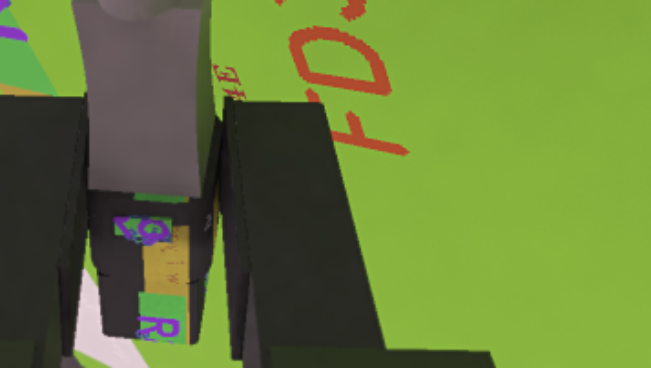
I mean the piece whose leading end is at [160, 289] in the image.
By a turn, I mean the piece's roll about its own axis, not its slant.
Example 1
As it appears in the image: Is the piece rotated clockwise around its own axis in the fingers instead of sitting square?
Yes
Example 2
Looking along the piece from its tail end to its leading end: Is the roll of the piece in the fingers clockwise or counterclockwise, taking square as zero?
Clockwise
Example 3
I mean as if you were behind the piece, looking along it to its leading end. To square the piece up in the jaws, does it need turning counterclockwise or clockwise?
Counterclockwise
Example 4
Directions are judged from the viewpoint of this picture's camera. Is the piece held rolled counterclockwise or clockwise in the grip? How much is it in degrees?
8° clockwise
